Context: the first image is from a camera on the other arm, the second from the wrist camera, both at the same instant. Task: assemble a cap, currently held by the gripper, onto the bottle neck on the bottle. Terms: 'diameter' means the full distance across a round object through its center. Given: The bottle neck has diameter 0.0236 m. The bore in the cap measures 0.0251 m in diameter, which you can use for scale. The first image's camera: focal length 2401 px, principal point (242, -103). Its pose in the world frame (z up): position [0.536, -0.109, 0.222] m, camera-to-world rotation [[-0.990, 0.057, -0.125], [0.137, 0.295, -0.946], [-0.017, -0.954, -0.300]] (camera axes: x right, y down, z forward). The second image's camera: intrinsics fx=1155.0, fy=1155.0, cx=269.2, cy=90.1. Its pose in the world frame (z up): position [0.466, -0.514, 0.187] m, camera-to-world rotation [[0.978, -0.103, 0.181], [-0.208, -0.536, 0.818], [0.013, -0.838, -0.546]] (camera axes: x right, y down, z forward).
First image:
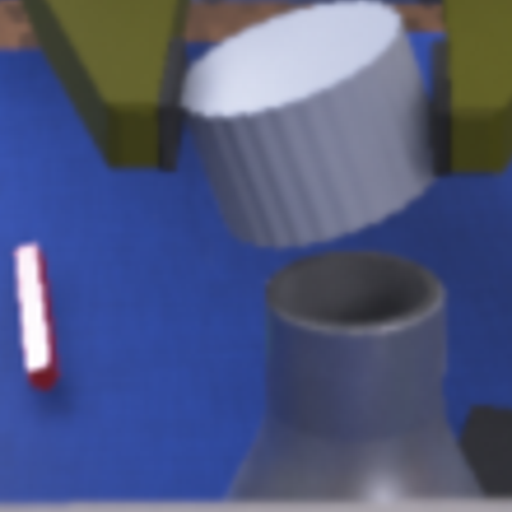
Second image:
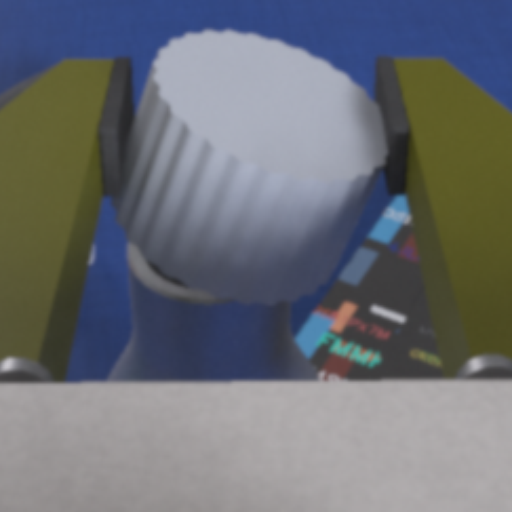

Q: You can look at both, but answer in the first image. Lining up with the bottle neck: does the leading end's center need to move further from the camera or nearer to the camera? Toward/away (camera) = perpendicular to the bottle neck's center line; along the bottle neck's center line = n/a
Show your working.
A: The first image: leading end at (335, 184), bottle neck at (354, 288)
The second image: leading end at (226, 219), bottle neck at (209, 243)
Let g be the gap along the axis, d the offset away from the first image's camera, and s the offset to the right in the first image
s ≈ -2.4 mm
In the first image it looks 13.6 mm out along the axis: 0.89 g + 0.45 d = 13.6
In the second image it looks 3.1 mm out along the axis: 0.76 g - 0.65 d + 0.01 s = 3.1
Solving: g = 11.1 mm, d = 8.2 mm
Answer: Nearer

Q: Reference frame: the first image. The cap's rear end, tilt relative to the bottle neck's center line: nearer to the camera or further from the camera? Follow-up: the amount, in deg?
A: 1° nearer

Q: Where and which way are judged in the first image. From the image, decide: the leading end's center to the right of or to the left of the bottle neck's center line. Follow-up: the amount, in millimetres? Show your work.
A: Leading end at (335, 184), bottle neck at (354, 288)
Gap along the axis ≈ 11.1 mm
Pushed straight on, it lands at (336, 260)
Its miss has a component of 17.8 px to the left
Scale that way ≈ 7.54 px/mm
Offset = 17.8 / 7.54 = 2.4 mm
Answer: 2.4 mm left

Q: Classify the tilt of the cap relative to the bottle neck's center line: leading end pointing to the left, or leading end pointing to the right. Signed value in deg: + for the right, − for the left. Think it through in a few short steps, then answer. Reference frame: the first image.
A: Leading end at (335, 184)
10 mm back along its center line: (311, 119)
If it were straight, that would be at (335, 115)
The difference has a component of 24.1 px to the left
At about 7.59 px/mm, that's 24.1 / 7.59 = 3.2 mm
Its rear end leans asin(3.2 / 10) = 19° that way, so its leading end points to the right
Answer: 19

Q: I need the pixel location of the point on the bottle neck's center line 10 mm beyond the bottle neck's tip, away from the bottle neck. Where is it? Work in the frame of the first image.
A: (353, 218)

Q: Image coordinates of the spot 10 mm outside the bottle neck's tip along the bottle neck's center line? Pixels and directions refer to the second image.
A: (208, 188)

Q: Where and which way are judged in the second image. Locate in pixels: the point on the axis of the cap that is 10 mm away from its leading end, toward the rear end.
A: (250, 160)

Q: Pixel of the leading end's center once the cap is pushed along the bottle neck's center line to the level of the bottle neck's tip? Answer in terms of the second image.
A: (226, 282)

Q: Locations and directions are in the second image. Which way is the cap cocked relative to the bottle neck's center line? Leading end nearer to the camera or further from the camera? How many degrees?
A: 1° nearer

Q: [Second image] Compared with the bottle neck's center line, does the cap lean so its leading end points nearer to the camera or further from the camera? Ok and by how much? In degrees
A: 1° nearer
